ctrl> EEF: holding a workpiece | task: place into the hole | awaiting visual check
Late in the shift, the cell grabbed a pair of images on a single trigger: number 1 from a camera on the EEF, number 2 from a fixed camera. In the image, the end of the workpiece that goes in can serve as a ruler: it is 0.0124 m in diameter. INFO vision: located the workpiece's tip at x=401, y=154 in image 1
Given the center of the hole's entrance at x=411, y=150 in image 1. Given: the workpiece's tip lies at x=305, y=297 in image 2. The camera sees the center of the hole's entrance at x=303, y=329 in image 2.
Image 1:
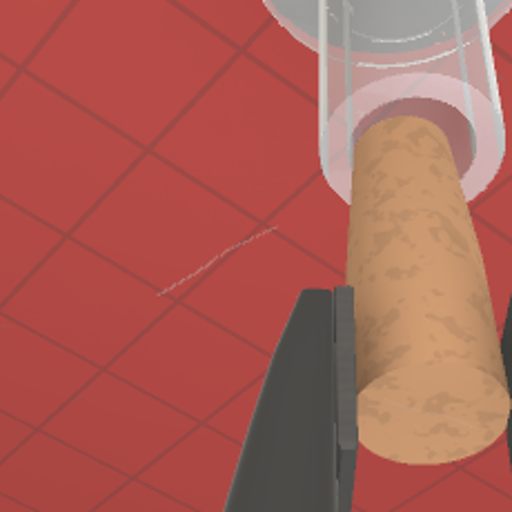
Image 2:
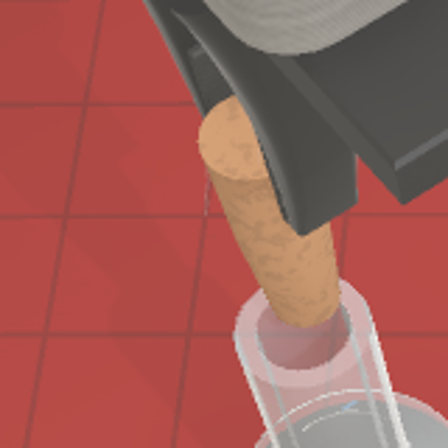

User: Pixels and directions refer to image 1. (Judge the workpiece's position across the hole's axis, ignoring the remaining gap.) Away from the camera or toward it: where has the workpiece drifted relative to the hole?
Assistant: Toward it
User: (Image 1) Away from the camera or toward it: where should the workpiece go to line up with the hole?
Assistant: Away from it
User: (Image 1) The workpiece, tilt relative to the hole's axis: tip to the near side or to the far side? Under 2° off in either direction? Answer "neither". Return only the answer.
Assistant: neither
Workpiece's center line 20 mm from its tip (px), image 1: x=416, y=294
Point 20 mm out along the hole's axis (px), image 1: x=422, y=282
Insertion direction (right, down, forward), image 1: [0.07, -0.74, 0.67]
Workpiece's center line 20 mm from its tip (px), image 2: x=276, y=207
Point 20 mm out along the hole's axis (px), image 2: x=273, y=239
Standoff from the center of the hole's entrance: 4 mm
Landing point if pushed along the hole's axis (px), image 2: x=311, y=313
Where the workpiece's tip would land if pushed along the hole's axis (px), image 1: x=399, y=132
